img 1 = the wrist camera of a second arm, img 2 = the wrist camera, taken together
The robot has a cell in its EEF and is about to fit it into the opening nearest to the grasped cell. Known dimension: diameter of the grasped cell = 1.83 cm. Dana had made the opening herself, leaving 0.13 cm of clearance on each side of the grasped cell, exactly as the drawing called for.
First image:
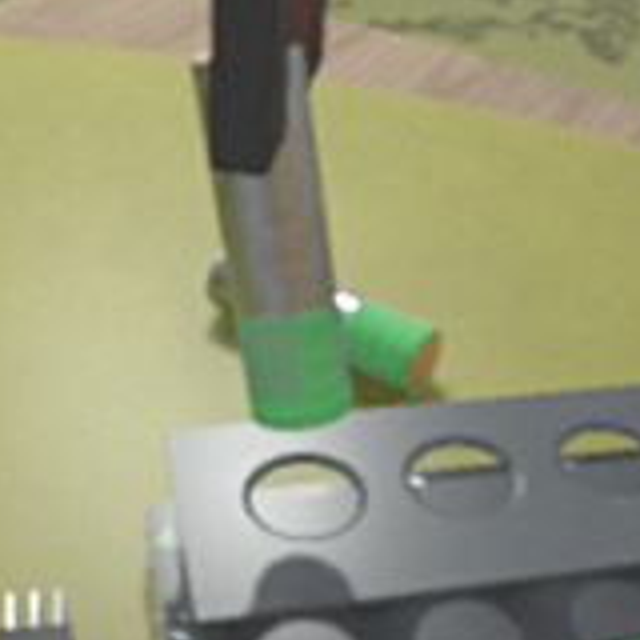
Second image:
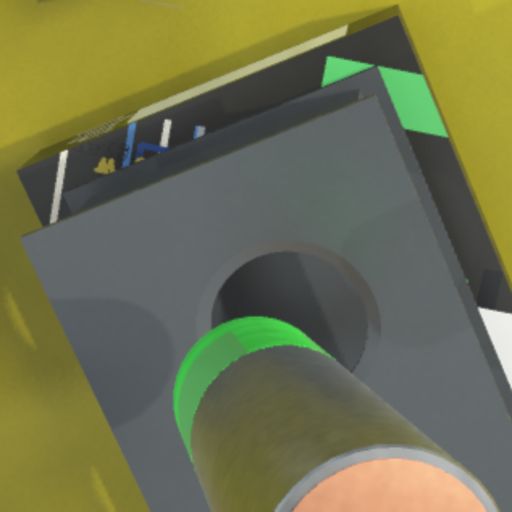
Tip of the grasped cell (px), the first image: (302, 410)
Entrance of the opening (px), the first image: (305, 494)
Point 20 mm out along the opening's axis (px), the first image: (307, 416)
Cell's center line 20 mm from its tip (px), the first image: (286, 306)
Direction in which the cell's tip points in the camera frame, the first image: [0.16, 0.83, 0.53]
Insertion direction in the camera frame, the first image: [0.02, 0.65, 0.76]
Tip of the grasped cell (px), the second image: (253, 395)
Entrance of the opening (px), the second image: (288, 329)
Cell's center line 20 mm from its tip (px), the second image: (280, 433)
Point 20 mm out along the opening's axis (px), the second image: (275, 389)
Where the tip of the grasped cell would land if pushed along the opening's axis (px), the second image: (270, 325)
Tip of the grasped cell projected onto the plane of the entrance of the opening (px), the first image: (300, 502)
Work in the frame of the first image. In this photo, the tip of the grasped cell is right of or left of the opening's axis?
Left
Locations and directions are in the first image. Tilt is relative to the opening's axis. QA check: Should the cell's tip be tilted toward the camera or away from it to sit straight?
The tip should be tilted 16° away from the camera.
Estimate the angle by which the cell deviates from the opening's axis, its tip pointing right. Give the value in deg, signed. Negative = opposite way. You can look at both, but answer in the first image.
9
